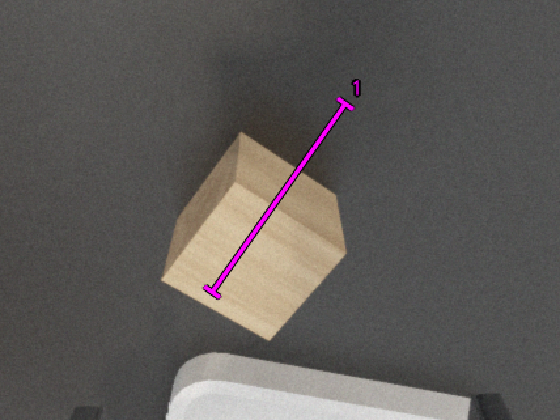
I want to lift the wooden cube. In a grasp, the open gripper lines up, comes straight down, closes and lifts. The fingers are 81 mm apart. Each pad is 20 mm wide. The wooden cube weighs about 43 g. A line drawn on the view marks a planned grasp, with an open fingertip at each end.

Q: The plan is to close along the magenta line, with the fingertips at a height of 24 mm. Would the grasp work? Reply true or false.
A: true
